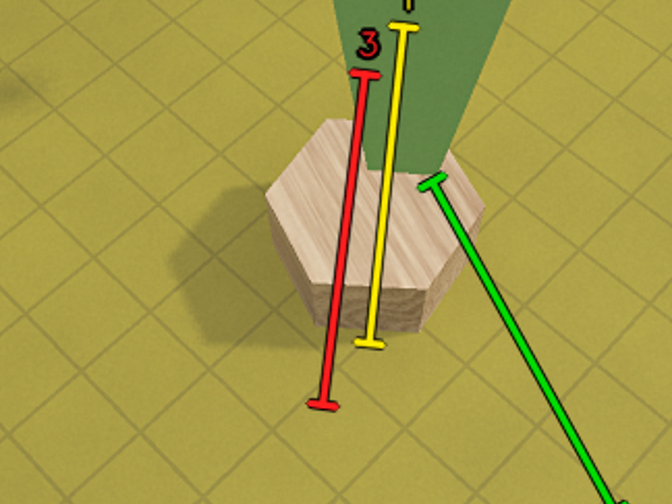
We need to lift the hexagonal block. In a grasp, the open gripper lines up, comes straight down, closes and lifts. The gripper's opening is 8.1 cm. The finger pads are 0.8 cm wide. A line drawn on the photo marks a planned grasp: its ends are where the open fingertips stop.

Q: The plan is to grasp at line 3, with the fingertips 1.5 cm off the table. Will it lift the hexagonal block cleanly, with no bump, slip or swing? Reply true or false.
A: true
